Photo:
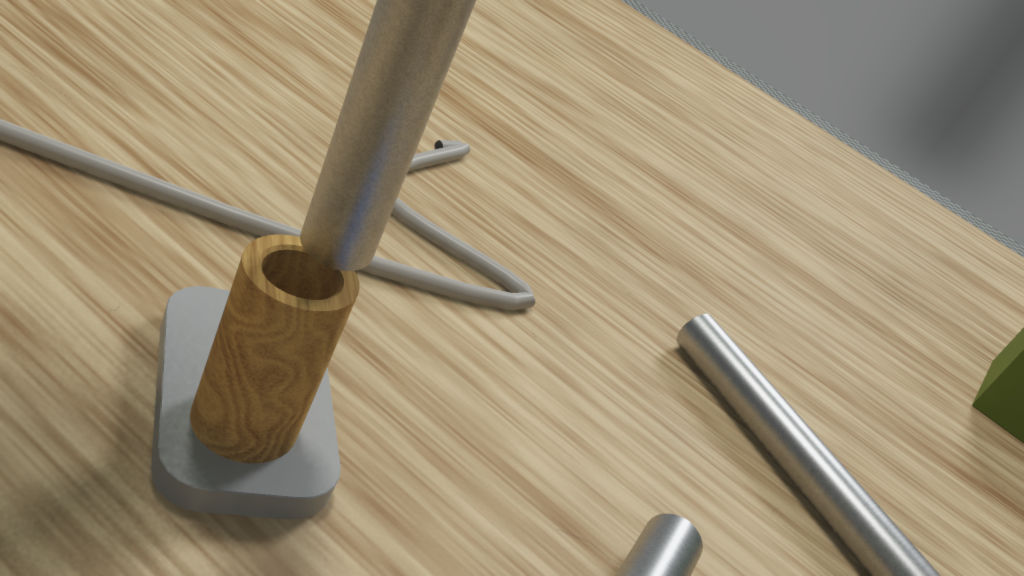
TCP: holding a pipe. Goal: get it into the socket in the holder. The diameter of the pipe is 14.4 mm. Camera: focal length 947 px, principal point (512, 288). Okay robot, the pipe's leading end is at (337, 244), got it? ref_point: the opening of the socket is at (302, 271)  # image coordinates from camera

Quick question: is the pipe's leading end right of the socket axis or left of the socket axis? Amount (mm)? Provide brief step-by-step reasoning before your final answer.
Tip at (337, 244), socket at (302, 271)
Gap along the axis ≈ 4.8 mm
Pushed straight in, it lands at (329, 263)
Its miss has a component of 22.9 px right
Scale that way ≈ 5.38 px/mm
Offset = 22.9 / 5.38 = 4.3 mm
=> Right, 4.3 mm
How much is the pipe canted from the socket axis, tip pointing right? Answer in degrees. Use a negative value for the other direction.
1
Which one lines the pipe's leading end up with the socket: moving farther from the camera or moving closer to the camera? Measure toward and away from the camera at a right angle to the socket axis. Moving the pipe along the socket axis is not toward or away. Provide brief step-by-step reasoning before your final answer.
Tip at (337, 244), socket at (302, 271)
Gap along the axis ≈ 4.8 mm
Pushed straight in, it lands at (329, 263)
Its miss has a component of 16.9 px farther from the camera
Scale that way ≈ 2.98 px/mm
Offset = 16.9 / 2.98 = 5.7 mm
=> Closer
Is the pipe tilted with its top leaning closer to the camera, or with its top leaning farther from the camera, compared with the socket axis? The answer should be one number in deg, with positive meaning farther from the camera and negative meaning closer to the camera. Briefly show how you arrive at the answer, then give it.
Tip at (337, 244)
50 mm back along its center line: (420, 15)
If it were straight, that would be at (432, 4)
The difference has a component of 12.1 px closer to the camera
At about 1.98 px/mm, that's 12.1 / 1.98 = 6.1 mm
Its top leans asin(6.1 / 50) = 7° that way, so its tip points farther from the camera
=> -7
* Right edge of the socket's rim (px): (339, 285)
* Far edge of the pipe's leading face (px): (345, 222)
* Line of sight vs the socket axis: 55 degrees
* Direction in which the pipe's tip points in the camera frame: [-0.38, 0.69, 0.61]
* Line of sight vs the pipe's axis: 50 degrees
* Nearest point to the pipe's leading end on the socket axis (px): (309, 251)
